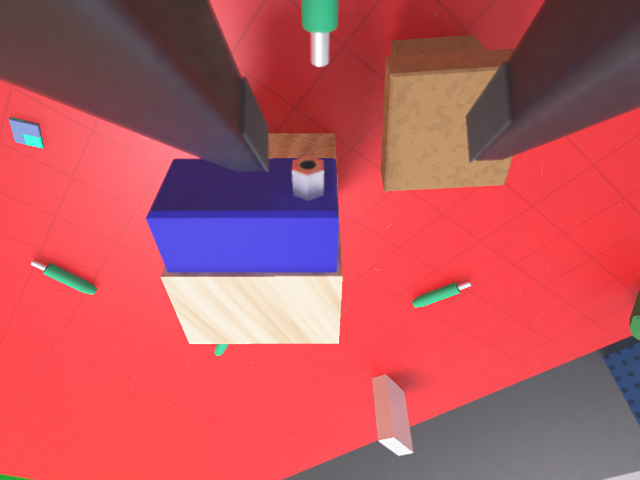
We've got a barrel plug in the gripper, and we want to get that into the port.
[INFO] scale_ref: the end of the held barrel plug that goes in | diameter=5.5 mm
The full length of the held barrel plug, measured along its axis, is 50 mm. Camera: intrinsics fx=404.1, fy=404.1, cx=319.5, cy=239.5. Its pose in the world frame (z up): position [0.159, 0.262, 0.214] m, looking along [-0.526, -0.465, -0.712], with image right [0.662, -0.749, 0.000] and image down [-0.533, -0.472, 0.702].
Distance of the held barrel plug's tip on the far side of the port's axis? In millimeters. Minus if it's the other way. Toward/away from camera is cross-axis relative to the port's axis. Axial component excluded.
1
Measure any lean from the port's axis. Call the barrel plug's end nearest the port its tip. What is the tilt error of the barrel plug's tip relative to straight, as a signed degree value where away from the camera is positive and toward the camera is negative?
+7°
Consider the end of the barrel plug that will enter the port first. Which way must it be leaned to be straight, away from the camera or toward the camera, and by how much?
Toward the camera, 7°
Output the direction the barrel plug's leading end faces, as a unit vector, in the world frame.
[-0.74, -0.66, -0.13]
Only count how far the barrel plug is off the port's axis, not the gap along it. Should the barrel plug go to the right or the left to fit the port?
It should go to the left.
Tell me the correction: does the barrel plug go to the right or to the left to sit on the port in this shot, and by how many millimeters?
To the left, 4 millimeters
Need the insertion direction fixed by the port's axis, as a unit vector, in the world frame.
[-0.75, -0.66, 0.00]
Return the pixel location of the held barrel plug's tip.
(320, 63)
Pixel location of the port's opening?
(308, 164)
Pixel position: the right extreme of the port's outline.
(316, 164)
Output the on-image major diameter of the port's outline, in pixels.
16 px
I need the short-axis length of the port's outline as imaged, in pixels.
9 px
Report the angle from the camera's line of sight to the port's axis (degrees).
56°
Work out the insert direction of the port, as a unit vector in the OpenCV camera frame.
[0.00, 0.71, 0.70]
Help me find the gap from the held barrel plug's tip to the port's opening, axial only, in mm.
35 mm
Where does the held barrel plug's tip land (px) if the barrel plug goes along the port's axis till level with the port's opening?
(320, 163)
